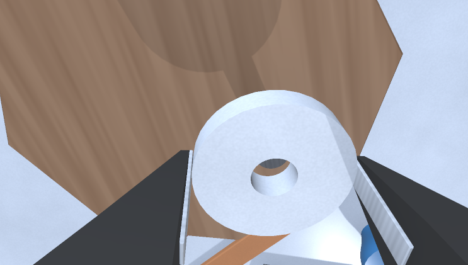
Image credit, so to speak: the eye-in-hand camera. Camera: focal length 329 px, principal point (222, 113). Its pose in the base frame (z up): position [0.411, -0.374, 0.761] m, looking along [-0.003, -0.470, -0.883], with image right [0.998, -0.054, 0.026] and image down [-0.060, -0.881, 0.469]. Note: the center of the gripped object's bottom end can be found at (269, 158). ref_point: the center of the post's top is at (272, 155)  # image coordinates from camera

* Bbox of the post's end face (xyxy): [255, 141, 289, 168]
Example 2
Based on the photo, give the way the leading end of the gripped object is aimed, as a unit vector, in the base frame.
[0.00, 0.00, -1.00]
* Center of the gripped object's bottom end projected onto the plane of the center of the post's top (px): (268, 154)
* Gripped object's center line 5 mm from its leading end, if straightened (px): (272, 169)
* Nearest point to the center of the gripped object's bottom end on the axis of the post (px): (273, 159)
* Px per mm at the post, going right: 3.5
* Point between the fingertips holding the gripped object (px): (271, 162)
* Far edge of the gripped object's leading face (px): (283, 212)
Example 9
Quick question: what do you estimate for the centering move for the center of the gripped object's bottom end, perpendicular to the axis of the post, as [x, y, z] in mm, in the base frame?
[1.1, -0.2, 0.0]
